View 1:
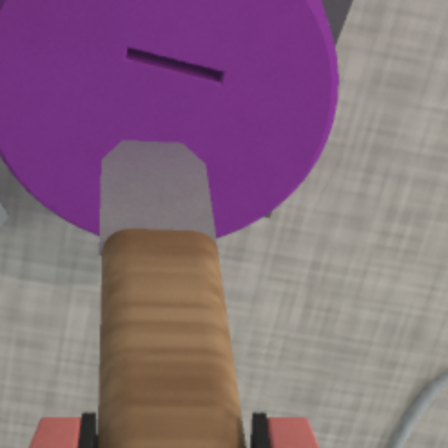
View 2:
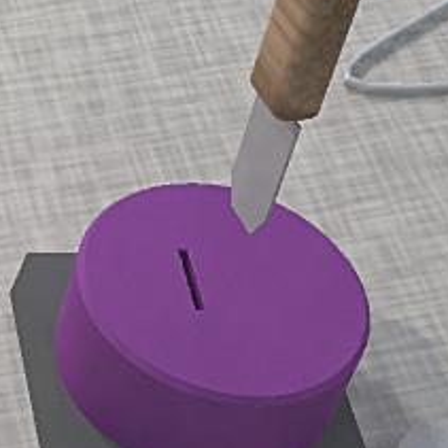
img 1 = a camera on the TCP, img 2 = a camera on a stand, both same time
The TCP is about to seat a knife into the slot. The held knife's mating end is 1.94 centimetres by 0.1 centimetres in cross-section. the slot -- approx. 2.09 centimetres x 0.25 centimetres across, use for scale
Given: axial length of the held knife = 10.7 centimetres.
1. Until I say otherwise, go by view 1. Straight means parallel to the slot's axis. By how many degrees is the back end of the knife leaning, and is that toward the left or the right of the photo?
4.3°, toward the right.

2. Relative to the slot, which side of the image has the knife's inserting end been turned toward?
Left

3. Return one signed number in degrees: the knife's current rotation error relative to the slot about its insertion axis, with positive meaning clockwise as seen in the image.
-10.0

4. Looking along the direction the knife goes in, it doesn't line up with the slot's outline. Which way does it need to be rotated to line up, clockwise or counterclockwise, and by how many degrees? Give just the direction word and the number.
clockwise 10.0

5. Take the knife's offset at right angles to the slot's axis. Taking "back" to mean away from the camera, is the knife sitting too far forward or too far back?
too far back

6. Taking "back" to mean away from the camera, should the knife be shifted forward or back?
forward

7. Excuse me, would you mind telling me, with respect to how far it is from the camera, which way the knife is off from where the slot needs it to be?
Too far from the camera

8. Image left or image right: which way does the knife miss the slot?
Image left

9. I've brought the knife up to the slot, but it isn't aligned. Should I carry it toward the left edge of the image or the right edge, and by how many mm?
The right edge, 3 mm

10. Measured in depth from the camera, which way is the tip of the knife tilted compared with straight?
Toward the camera

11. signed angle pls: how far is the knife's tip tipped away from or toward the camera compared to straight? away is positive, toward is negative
-1.6°

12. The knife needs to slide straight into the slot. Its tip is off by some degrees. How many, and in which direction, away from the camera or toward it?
1.6 degrees, toward the camera.
